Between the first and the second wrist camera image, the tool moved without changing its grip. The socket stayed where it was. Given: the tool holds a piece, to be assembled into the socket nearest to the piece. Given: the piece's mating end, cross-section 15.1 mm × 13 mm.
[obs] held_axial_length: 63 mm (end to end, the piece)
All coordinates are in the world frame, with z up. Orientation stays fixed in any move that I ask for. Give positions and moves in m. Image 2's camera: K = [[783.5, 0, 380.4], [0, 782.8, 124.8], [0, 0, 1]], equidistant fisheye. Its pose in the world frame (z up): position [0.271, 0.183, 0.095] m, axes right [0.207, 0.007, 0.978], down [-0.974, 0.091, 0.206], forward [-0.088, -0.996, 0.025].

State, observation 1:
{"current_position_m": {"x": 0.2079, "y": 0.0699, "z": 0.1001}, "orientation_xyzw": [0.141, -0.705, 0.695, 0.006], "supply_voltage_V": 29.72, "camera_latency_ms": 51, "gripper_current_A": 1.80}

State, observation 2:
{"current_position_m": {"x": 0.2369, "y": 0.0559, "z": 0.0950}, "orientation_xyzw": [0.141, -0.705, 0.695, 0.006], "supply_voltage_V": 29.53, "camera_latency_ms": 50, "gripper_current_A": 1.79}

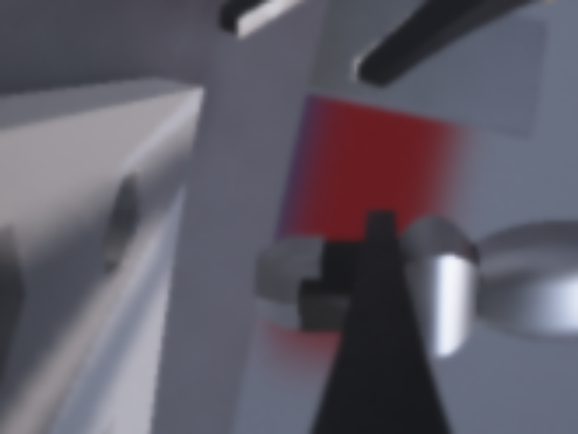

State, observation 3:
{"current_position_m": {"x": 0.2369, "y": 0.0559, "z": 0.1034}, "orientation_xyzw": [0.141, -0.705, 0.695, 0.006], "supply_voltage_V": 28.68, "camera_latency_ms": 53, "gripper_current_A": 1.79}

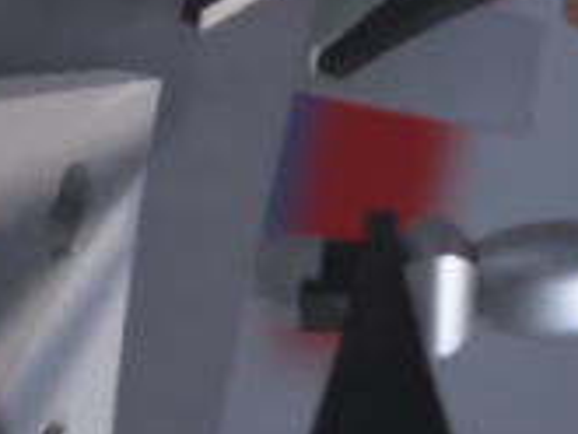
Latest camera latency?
53 ms
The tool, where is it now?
{"x": 0.2369, "y": 0.0559, "z": 0.1034}
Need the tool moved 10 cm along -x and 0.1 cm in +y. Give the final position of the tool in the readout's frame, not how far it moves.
{"x": 0.1369, "y": 0.0569, "z": 0.1034}
